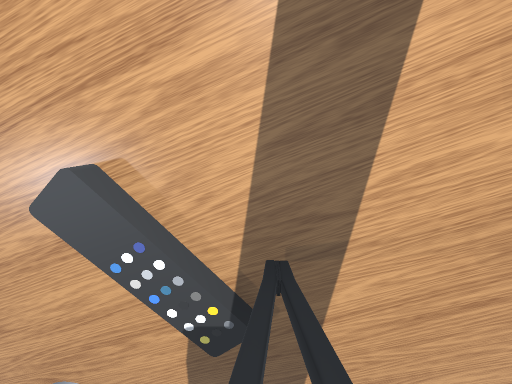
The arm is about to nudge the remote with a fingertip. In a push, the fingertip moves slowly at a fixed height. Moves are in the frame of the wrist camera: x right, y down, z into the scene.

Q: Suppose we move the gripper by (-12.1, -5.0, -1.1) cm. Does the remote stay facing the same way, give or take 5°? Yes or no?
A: No

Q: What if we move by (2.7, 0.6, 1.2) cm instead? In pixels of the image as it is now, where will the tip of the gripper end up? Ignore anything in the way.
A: (312, 268)

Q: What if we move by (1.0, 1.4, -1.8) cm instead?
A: (299, 306)
